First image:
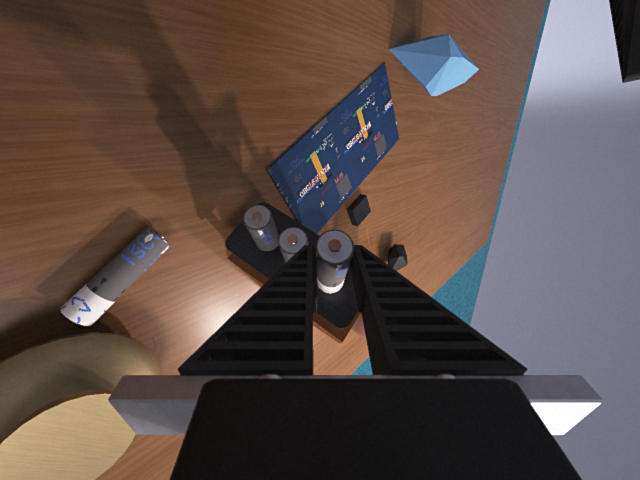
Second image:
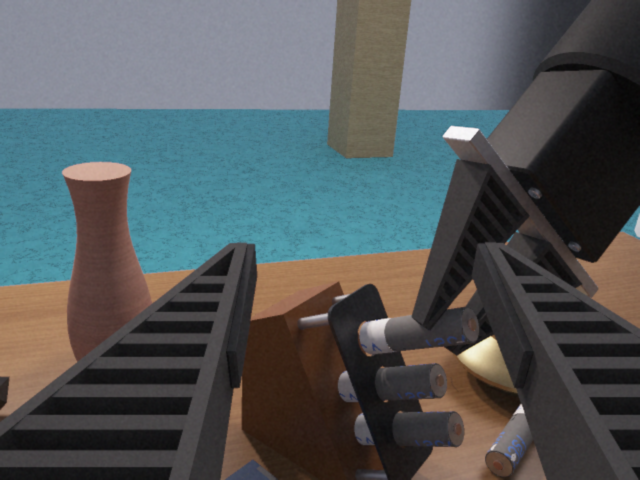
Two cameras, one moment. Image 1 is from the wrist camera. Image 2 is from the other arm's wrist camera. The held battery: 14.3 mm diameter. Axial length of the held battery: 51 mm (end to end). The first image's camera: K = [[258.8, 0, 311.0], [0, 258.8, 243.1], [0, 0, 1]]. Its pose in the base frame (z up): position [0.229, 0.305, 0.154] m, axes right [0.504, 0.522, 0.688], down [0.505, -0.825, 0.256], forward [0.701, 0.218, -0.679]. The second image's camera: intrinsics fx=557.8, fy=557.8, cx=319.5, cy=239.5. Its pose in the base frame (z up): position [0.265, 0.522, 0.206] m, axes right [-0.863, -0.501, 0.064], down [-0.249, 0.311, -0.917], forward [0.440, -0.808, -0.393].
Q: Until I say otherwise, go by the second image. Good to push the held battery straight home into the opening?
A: Yes. It's lined up and straight, so guide it straight in.
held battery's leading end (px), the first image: [330, 280]
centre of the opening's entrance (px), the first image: [329, 280]
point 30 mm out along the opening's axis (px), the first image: [332, 263]
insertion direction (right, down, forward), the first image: [0.03, 0.38, 0.92]
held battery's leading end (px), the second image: [369, 338]
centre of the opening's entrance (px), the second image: [369, 338]
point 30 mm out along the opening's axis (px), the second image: [426, 330]
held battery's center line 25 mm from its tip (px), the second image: [416, 331]
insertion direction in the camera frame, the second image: [-0.72, 0.22, 0.65]
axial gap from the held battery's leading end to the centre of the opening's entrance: 0.000 m
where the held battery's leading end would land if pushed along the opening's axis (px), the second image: [368, 338]
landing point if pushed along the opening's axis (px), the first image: [330, 280]
